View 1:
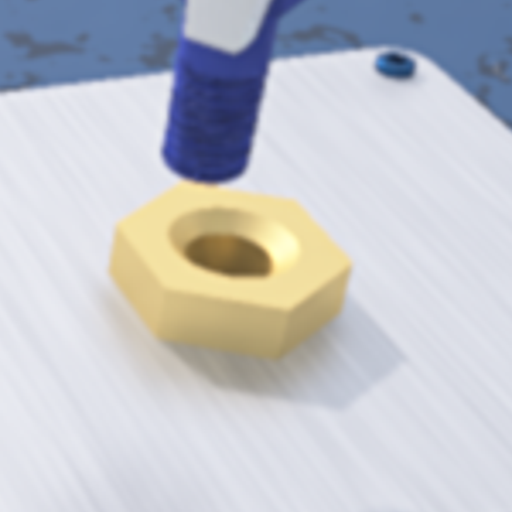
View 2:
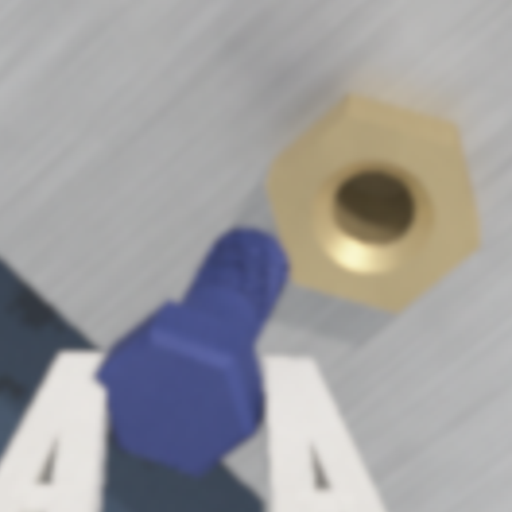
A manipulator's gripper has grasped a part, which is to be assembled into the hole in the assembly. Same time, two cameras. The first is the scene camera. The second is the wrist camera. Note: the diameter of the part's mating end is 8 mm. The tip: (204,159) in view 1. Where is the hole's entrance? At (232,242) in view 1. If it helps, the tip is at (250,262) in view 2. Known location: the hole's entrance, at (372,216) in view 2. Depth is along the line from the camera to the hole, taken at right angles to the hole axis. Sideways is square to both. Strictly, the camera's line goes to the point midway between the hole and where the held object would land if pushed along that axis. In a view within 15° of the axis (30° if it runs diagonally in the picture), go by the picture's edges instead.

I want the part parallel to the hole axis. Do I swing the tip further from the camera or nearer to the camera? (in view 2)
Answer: Further
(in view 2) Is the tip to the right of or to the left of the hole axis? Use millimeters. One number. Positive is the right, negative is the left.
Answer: -10.9
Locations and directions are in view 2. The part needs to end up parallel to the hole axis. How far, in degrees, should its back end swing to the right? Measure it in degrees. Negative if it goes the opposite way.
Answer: +7
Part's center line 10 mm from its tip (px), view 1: (220,71)
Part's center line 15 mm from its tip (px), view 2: (208,340)
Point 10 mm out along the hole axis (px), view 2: (367,259)
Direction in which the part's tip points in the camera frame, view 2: [0.27, -0.43, 0.86]
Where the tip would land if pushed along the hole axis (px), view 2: (266,197)
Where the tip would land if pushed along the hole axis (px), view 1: (179,292)
